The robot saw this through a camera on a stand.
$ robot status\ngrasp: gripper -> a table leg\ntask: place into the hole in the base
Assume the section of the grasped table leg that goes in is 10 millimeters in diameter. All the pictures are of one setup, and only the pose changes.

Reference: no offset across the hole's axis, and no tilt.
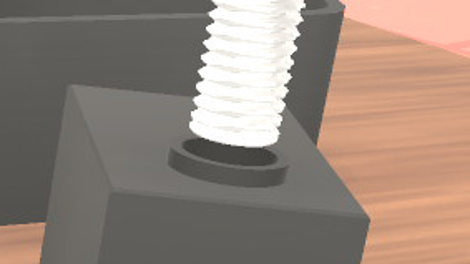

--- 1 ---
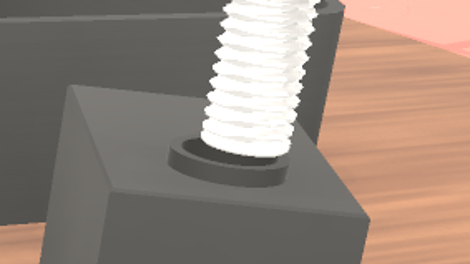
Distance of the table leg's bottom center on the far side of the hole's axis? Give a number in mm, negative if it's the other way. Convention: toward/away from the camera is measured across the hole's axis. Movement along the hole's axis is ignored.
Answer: -0.9

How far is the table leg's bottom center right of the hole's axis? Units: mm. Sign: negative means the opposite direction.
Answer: 1.4

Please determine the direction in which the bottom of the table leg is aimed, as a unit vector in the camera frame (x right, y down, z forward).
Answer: [-0.10, 0.92, 0.39]

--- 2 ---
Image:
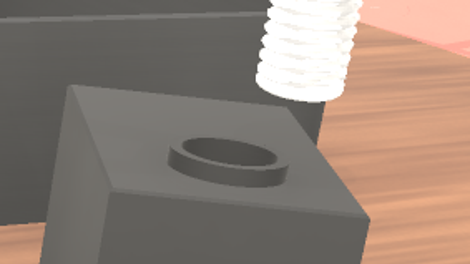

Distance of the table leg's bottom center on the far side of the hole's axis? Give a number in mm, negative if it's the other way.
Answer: 7.5

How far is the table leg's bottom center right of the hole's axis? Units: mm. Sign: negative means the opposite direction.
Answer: 6.0

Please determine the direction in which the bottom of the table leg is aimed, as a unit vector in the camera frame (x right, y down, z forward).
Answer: [-0.06, 0.87, 0.49]

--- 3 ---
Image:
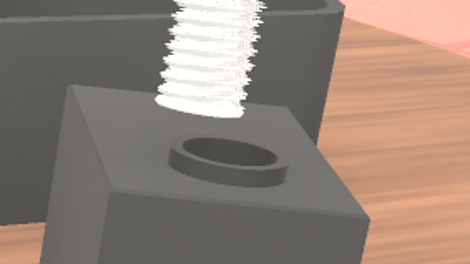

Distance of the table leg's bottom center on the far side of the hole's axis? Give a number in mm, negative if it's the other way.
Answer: 0.3

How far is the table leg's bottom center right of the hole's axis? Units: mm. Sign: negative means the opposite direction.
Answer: -4.1

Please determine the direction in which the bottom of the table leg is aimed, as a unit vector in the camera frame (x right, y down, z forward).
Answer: [-0.14, 0.95, 0.28]

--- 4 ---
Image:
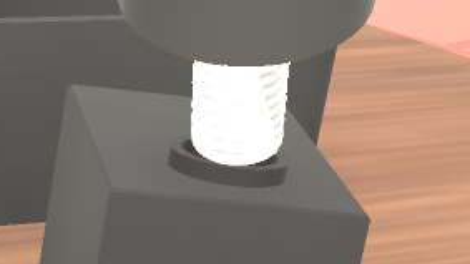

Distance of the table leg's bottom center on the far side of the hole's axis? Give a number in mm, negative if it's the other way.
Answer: -2.3

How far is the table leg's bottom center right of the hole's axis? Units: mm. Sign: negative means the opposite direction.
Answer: 0.5

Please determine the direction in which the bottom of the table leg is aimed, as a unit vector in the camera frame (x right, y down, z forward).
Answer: [0.11, 0.70, 0.70]

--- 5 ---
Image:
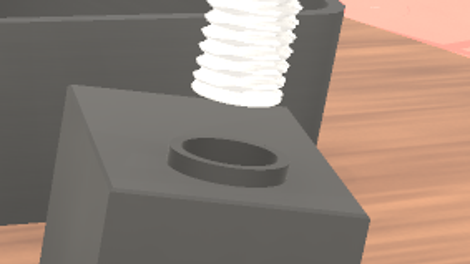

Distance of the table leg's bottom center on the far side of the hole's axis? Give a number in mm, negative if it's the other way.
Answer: -2.1

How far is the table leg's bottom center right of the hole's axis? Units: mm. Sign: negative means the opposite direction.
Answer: -0.5

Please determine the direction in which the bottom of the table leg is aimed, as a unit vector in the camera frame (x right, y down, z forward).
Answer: [-0.11, 0.91, 0.39]

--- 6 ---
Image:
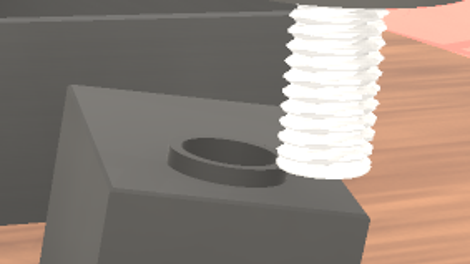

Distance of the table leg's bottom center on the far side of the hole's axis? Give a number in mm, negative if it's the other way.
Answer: -8.0

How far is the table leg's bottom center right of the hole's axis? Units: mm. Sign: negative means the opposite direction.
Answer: 9.9

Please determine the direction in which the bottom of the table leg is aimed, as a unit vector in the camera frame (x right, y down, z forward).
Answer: [-0.01, 0.93, 0.36]

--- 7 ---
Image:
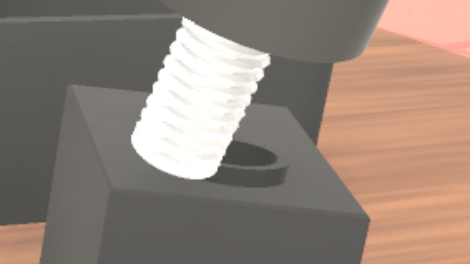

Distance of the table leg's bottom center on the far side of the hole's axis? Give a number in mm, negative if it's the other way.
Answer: -10.9

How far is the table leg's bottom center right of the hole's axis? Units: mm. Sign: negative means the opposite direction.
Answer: -5.8

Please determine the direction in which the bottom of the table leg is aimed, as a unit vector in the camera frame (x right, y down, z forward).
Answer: [-0.27, 0.77, 0.58]
